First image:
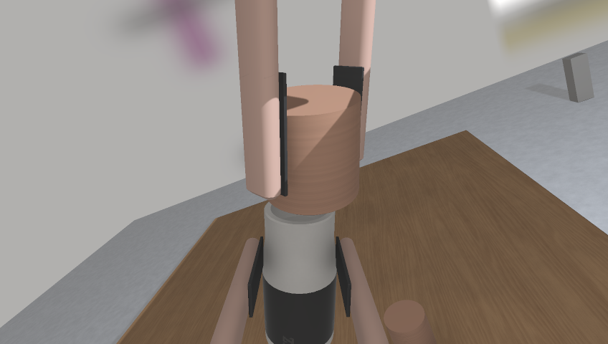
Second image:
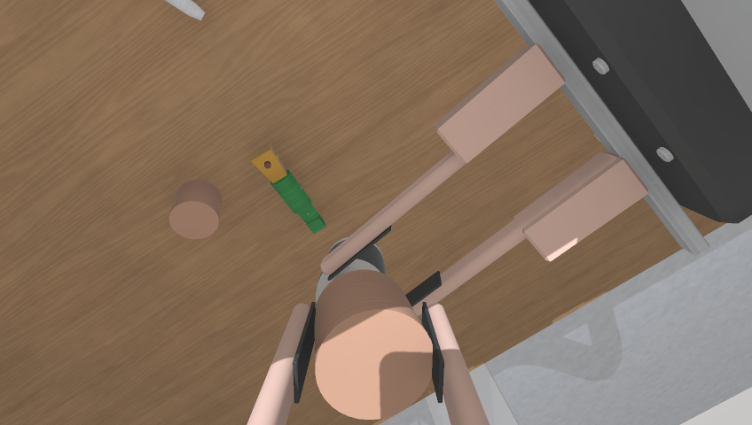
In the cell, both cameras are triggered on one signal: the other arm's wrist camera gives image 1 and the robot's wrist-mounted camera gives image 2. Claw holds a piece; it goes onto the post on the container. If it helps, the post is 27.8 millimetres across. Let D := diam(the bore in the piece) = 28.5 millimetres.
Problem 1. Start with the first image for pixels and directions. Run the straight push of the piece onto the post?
No. Tilt the piece's tail end 4° right and 7° away from the camera, pivoting on its leading end. Move the piece 4.5 mm left and 10.7 mm away from the camera. Then slide it straight on.
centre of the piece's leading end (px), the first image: (311,188)
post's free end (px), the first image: (299,207)
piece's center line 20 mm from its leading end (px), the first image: (308,134)
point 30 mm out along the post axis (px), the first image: (299,132)
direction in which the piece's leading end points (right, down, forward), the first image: [0.06, 0.88, 0.48]
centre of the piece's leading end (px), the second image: (361,314)
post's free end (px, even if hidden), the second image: (348,323)
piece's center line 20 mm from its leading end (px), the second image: (370,343)
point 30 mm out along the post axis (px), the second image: (343,371)
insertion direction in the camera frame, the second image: [-0.02, -0.23, 0.97]
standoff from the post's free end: 12.9 mm
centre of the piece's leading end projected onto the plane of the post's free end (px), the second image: (362,297)
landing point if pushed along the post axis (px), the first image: (311,220)
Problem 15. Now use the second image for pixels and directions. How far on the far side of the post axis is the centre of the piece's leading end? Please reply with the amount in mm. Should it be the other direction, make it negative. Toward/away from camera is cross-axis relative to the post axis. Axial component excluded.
-10.8
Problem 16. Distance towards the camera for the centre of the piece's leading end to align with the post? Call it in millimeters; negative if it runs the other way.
-10.8
